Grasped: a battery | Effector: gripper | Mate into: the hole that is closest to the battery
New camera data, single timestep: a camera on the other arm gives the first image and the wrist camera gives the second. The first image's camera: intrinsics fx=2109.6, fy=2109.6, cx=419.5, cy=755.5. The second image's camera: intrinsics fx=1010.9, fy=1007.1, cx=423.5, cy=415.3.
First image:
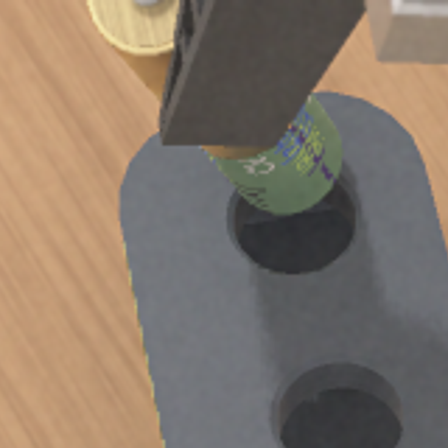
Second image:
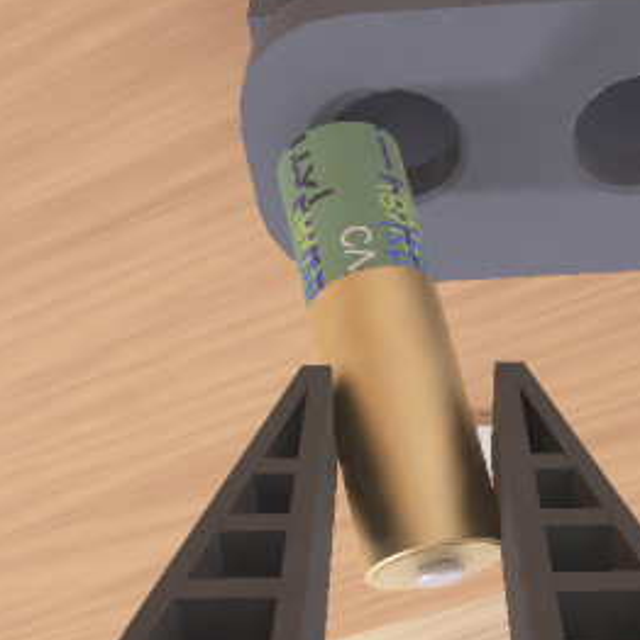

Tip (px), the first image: (287, 159)
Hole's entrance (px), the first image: (294, 216)
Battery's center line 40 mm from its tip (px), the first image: (183, 25)
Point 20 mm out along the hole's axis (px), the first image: (284, 118)
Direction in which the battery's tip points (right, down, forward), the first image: [0.21, 0.08, 0.97]
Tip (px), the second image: (338, 161)
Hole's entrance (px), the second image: (397, 151)
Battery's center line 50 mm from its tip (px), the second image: (438, 567)
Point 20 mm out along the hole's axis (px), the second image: (398, 265)
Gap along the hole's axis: 0.22 cm
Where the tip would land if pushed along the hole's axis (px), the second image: (338, 150)
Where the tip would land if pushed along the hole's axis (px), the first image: (288, 169)
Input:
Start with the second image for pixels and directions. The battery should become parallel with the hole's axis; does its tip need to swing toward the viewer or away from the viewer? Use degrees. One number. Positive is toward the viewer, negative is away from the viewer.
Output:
-14
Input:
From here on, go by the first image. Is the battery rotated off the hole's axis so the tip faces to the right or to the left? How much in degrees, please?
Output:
Right, 14 degrees
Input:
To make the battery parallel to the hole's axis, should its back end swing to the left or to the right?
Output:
Right
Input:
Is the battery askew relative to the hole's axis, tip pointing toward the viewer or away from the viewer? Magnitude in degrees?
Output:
Away, 13 degrees
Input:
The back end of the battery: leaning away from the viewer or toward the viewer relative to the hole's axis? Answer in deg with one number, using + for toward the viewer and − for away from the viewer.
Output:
+13
